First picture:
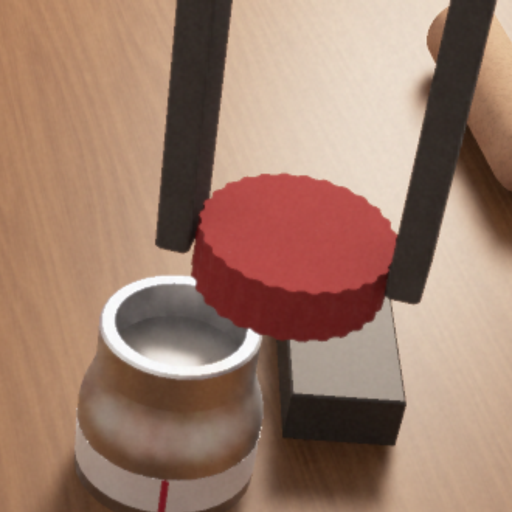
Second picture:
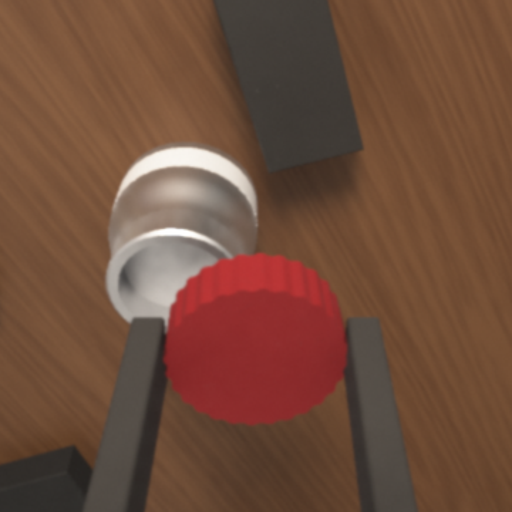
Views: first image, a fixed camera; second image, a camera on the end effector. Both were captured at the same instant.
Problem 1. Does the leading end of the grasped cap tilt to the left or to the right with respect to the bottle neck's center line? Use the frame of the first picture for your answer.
left
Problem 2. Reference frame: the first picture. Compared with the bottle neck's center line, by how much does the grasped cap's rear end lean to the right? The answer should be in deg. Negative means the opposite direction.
2
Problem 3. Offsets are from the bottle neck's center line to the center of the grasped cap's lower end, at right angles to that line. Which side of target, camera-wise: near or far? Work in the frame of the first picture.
Near.
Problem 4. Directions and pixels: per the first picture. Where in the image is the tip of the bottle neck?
(181, 323)
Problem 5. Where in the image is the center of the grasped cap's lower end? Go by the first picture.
(287, 279)
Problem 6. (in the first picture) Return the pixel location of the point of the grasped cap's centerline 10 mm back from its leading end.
(296, 240)
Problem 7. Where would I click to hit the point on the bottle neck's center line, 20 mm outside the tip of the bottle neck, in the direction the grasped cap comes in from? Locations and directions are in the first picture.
(190, 248)
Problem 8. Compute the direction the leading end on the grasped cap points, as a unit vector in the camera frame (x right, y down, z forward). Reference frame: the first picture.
[-0.08, 0.67, 0.74]
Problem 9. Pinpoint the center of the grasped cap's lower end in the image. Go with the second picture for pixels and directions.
(255, 323)
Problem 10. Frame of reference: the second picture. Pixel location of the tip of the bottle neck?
(174, 288)
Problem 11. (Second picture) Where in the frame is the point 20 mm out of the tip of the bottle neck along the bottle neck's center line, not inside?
(166, 343)
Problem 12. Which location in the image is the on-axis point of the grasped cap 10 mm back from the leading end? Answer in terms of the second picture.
(256, 353)
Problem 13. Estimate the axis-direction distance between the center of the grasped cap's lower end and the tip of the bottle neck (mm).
16.2 mm
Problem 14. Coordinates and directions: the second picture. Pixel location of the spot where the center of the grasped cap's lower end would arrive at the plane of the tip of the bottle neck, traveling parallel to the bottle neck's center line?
(255, 279)
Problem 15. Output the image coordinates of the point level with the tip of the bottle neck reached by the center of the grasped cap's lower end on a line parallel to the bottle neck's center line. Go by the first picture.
(276, 339)
